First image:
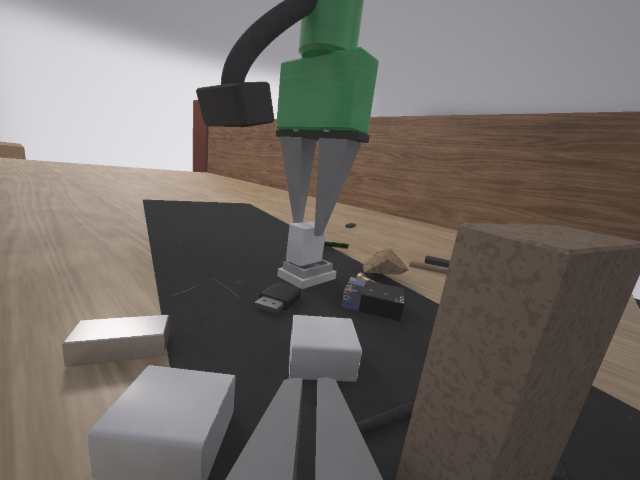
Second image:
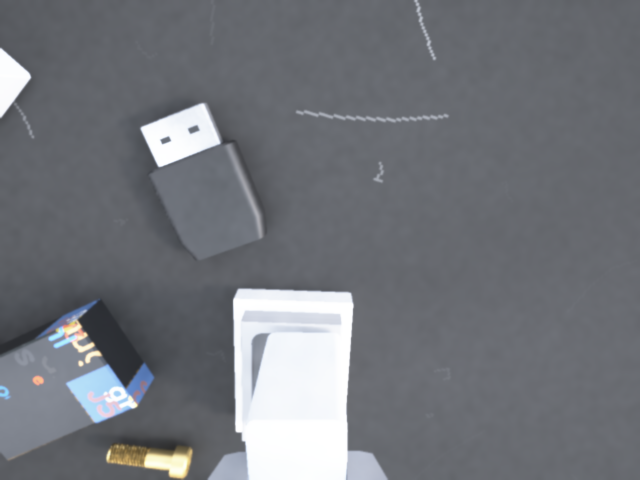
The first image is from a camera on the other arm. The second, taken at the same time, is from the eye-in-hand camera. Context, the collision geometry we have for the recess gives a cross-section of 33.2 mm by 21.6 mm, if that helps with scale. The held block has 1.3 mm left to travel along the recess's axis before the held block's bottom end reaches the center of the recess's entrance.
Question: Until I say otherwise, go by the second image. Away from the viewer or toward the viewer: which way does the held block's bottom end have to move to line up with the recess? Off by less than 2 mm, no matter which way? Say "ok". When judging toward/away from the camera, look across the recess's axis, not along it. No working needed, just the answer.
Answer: away
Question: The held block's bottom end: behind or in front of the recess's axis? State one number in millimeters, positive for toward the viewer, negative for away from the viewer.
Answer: +2.5
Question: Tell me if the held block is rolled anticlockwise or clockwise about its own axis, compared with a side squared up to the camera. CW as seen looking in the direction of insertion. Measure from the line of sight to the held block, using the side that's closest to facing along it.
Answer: anticlockwise
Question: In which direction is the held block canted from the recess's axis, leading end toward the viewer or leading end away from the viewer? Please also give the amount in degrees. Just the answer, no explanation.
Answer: 0°
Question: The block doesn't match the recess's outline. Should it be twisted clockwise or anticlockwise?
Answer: clockwise
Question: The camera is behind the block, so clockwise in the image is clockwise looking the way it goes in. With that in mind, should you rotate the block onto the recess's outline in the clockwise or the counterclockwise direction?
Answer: Rotate it in the clockwise direction.
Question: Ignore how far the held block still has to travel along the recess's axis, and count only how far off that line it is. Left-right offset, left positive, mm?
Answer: -4.1 mm
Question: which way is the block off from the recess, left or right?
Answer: right
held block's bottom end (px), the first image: (304, 260)
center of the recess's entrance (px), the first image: (308, 262)
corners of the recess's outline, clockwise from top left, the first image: (287, 261), (313, 256), (328, 263), (303, 269)
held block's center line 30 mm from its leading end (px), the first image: (307, 229)
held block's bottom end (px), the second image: (304, 382)
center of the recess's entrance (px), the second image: (290, 386)
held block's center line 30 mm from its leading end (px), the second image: (298, 468)
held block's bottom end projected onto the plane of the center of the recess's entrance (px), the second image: (305, 379)
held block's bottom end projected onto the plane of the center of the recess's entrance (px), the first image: (303, 261)
